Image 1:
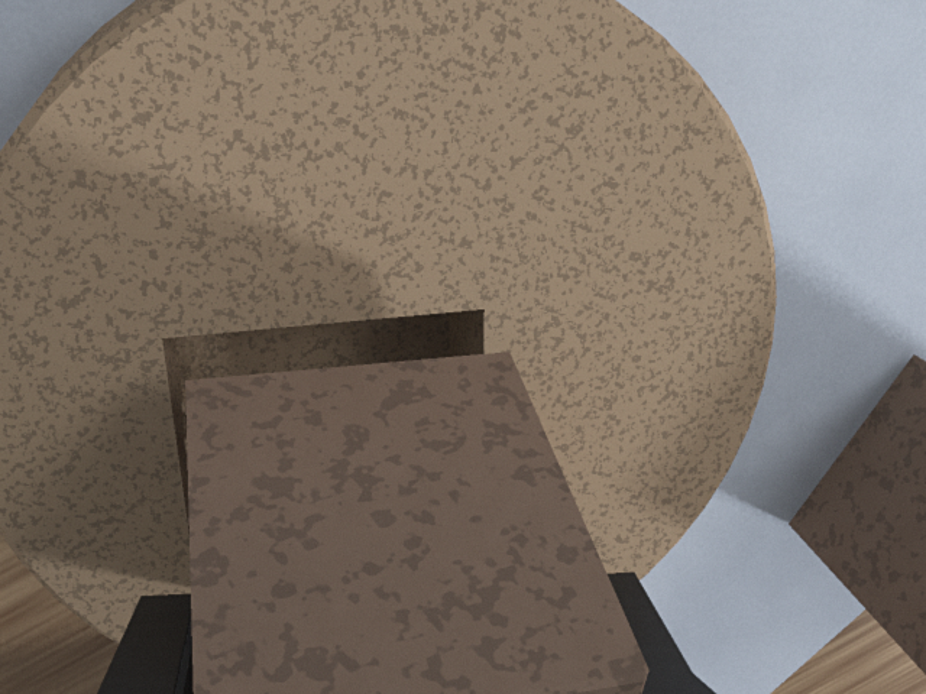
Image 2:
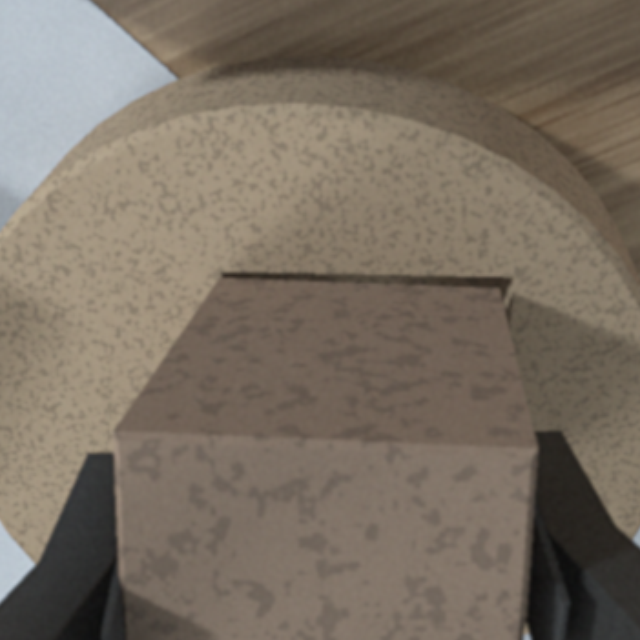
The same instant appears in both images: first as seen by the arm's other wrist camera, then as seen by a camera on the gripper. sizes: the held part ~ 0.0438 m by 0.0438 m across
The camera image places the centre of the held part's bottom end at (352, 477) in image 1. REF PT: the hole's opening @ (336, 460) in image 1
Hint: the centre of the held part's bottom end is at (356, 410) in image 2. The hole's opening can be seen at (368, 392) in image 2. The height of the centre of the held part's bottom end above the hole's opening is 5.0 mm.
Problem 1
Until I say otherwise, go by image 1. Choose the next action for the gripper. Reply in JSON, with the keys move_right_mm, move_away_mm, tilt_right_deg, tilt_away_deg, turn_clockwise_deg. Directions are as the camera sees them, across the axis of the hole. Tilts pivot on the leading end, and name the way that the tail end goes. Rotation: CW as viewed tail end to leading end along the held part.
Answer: {"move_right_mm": -1.6, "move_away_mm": -0.5, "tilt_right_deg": 2, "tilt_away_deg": -13, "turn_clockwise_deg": -1}
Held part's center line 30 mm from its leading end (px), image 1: (386, 645)
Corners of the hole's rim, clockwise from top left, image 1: (162, 338), (484, 309), (480, 561), (198, 602)
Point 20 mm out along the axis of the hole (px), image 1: (354, 537)
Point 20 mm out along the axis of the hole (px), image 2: (360, 475)
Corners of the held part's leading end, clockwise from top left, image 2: (224, 281), (494, 291), (480, 531), (227, 520)
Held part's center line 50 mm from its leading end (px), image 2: (324, 606)
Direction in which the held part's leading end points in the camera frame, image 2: [0.03, -0.24, 0.97]
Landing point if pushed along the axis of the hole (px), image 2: (358, 391)
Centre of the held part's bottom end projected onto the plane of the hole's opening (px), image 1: (347, 460)
